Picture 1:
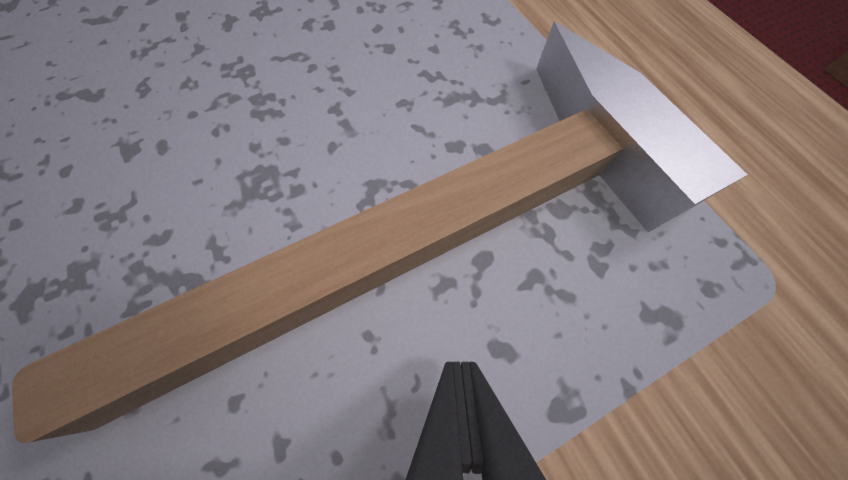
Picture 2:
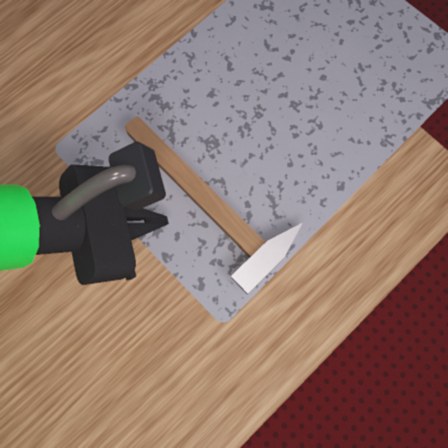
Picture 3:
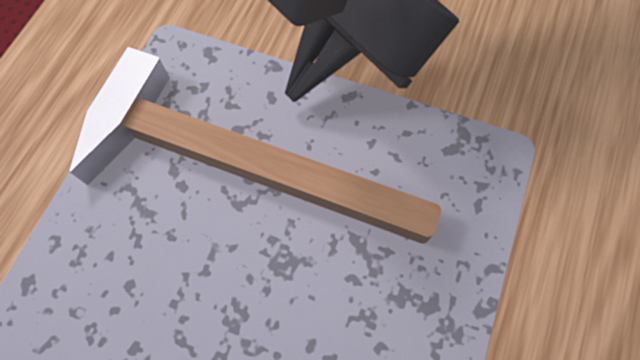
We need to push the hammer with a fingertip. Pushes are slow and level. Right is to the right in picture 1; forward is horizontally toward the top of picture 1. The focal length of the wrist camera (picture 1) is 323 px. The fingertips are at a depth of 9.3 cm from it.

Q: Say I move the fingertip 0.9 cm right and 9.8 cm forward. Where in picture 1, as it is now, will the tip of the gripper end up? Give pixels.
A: [471, 102]

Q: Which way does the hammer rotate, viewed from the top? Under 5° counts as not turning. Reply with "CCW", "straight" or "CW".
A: CW

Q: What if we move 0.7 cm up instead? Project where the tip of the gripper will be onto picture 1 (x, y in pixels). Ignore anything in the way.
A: [463, 365]
